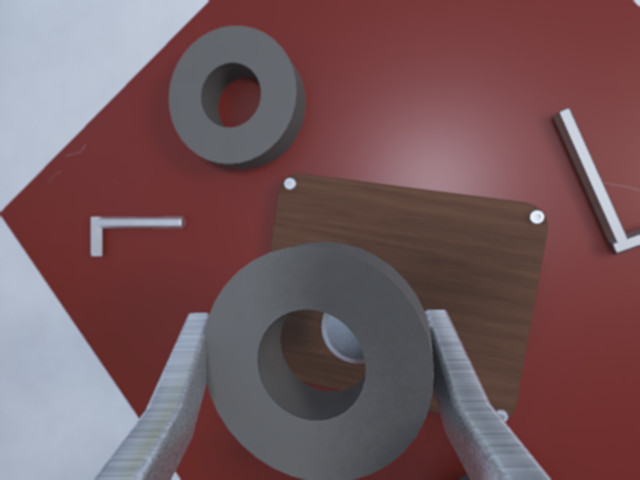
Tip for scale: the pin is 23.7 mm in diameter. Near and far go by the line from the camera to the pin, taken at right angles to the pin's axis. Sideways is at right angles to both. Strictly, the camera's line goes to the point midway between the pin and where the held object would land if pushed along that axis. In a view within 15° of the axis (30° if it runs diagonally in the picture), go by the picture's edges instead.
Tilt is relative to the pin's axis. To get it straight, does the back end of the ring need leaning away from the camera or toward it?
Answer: Toward the camera
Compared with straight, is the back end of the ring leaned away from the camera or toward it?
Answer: Away from the camera
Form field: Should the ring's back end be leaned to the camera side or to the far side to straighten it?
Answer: The back end should be leaned 3° to the camera side.
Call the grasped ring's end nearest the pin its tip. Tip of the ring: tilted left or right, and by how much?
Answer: Right by 2°
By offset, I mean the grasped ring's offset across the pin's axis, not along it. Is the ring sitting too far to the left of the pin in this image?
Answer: Yes
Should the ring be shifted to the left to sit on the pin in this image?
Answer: No
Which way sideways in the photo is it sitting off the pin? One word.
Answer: left
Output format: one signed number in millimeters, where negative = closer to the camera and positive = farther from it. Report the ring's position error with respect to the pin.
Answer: 4.1
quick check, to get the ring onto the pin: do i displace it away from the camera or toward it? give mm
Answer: toward the camera, 4.1 mm
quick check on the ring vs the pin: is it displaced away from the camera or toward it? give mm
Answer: away from the camera, 4.1 mm
